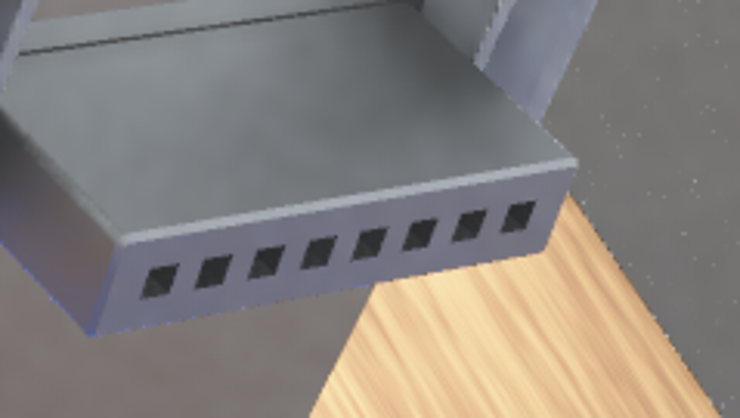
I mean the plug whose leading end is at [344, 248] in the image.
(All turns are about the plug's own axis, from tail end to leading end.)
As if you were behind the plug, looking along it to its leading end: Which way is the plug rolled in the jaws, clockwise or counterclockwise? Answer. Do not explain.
clockwise
